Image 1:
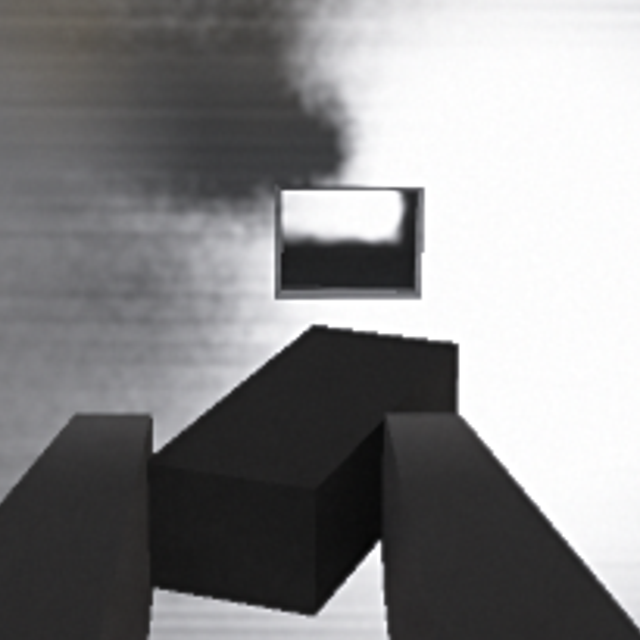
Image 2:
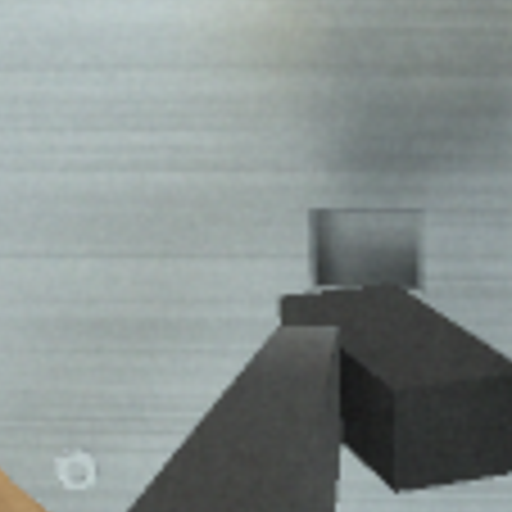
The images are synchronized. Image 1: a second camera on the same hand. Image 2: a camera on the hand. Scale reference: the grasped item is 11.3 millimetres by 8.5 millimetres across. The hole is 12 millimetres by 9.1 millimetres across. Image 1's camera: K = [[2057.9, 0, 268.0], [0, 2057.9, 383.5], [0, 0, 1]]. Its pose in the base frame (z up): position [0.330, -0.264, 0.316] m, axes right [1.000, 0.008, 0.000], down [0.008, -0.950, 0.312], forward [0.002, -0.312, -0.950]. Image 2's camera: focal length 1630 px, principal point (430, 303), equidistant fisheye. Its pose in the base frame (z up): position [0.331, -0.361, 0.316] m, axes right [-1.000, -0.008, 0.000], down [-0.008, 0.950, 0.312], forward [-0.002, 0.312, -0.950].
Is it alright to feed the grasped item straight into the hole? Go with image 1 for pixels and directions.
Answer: Not yet. Swing the grasped item's back end 23° right and 2° up in the image, pivoting on its tip. Shift the grasped item 1 mm left and 2 mm up in the image. Then guide it straight in.
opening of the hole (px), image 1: (349, 242)
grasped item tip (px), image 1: (385, 387)
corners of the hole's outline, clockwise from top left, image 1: (282, 192), (418, 193), (415, 293), (281, 292)
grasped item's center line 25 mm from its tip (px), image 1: (251, 517)
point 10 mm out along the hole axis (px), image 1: (353, 272)
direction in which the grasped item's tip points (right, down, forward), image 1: [0.38, -0.32, 0.86]
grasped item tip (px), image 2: (338, 333)
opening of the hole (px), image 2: (367, 252)
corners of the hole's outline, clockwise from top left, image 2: (313, 213), (420, 213), (419, 291), (315, 290)
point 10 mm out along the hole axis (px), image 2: (363, 278)
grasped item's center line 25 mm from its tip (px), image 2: (443, 417)
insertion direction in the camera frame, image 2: [0.00, -0.31, 0.95]
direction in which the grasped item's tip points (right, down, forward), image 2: [-0.38, -0.25, 0.89]
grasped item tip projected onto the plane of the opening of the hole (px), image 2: (354, 233)
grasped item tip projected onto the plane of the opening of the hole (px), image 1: (364, 267)

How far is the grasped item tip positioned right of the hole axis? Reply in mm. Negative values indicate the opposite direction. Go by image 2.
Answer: -2
